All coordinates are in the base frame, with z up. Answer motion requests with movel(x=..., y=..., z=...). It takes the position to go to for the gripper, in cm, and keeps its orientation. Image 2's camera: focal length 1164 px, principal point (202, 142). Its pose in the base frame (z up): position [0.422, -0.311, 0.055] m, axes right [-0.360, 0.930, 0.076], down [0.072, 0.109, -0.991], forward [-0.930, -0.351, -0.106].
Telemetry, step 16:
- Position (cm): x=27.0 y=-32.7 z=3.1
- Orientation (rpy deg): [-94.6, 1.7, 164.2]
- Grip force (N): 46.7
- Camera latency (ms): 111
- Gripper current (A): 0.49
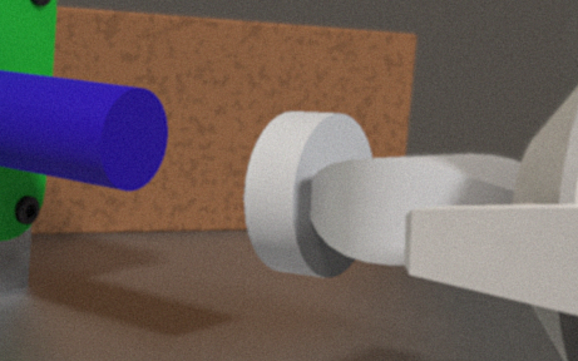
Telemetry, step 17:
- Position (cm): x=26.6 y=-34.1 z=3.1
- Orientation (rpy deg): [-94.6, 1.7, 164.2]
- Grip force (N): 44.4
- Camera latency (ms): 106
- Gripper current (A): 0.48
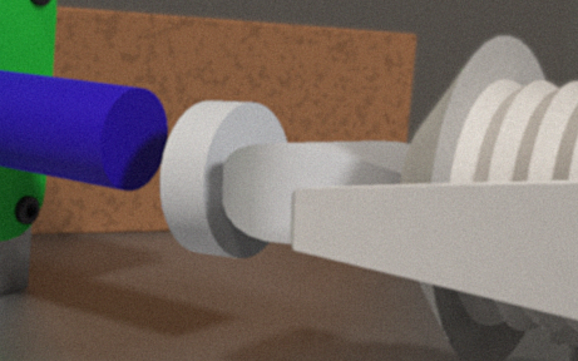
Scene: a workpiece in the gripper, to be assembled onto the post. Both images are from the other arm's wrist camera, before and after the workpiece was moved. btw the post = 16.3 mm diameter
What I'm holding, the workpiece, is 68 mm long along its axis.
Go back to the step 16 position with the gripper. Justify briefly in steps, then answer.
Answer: Now at x=26.6 y=-34.1 z=3.1
Move by x=0.4 y=1.4 z=0.0
x: 26.6 + 0.4 = 27.0
y: -34.1 + 1.4 = -32.7
z: 3.1 + 0.0 = 3.1
Answer: movel(x=27.0, y=-32.7, z=3.1)
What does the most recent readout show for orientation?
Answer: [-94.6, 1.7, 164.2]
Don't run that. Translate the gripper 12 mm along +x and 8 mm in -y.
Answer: movel(x=27.8, y=-34.9, z=3.1)
